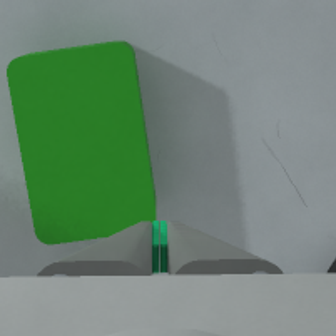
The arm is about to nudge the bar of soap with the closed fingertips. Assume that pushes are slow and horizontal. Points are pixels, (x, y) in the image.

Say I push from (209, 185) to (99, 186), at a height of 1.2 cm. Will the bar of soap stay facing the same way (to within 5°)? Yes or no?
No
